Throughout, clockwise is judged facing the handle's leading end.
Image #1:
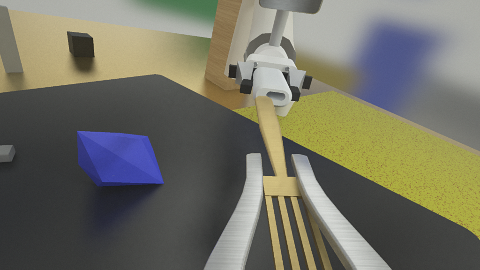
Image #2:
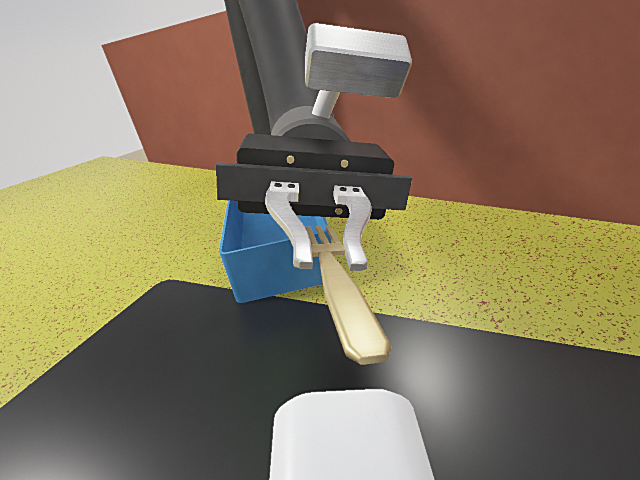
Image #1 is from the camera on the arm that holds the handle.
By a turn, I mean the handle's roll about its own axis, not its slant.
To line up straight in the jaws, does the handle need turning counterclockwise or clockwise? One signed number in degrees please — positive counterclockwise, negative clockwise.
-5
